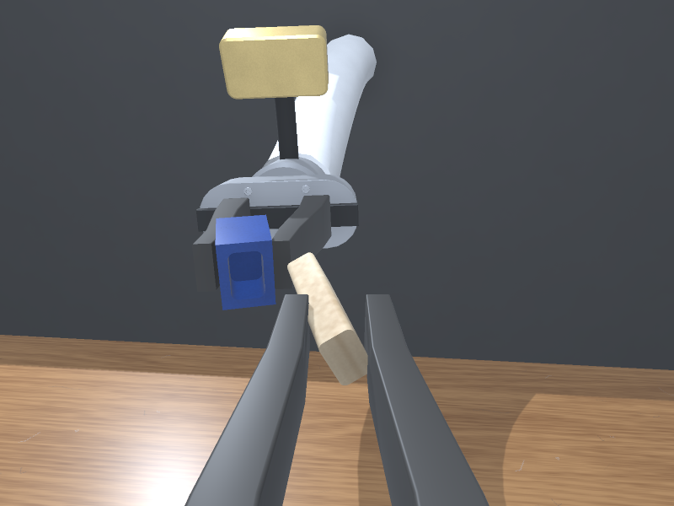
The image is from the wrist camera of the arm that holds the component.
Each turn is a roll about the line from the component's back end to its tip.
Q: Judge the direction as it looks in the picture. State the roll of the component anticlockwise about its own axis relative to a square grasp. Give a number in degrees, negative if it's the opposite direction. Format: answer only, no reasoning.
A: 26
